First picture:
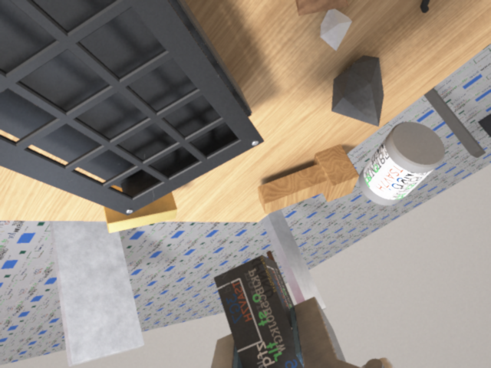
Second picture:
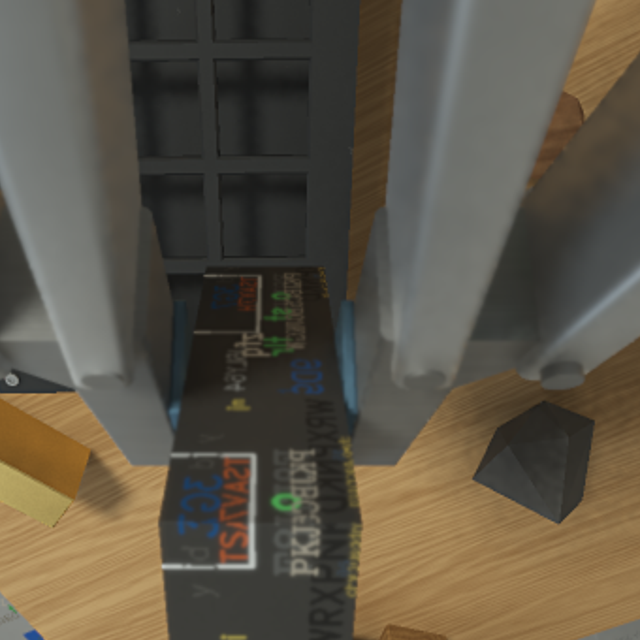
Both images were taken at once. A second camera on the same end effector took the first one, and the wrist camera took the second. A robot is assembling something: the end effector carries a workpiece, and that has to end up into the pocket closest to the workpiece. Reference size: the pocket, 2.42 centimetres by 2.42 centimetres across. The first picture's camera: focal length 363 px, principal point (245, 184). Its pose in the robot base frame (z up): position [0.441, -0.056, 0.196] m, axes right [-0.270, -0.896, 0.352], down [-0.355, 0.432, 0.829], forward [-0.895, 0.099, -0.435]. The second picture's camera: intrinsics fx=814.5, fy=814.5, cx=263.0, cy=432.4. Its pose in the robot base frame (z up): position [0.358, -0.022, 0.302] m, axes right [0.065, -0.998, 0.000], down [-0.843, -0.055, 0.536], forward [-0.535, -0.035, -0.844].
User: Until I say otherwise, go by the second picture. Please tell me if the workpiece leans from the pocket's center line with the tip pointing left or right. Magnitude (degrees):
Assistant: right, 0.5 degrees

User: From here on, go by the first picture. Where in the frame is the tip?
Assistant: (246, 269)

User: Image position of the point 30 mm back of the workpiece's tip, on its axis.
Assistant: (274, 343)

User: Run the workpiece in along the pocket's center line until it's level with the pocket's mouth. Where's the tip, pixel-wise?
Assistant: (186, 110)

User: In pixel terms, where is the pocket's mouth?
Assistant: (193, 118)

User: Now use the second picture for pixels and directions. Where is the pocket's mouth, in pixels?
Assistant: (264, 217)

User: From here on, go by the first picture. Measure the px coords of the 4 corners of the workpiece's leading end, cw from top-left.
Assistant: (213, 277), (262, 254), (276, 262), (233, 282)

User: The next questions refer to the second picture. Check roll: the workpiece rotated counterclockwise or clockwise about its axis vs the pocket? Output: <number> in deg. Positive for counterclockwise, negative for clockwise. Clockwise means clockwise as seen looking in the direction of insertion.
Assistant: -0.7

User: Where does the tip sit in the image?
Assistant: (265, 320)

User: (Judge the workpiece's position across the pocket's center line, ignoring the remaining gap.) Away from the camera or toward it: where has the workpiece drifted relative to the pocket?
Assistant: Toward it

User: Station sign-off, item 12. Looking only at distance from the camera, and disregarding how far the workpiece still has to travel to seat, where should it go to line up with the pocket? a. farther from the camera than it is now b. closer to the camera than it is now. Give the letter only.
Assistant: a

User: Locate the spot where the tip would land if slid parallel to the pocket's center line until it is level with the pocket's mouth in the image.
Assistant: (264, 188)

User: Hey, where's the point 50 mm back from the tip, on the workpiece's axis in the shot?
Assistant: (262, 472)

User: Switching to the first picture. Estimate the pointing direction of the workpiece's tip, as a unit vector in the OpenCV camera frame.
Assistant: [-0.34, -0.83, 0.43]

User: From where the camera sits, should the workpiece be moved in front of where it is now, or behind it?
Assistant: behind

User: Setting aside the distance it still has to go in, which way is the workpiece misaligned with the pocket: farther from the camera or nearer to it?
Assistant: Nearer
